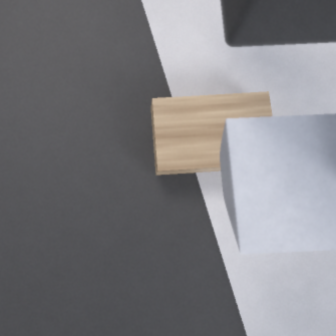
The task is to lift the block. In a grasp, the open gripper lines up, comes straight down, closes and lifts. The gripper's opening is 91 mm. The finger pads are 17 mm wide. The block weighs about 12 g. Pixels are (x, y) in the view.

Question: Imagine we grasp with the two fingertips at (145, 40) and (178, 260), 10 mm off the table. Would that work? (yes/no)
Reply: yes
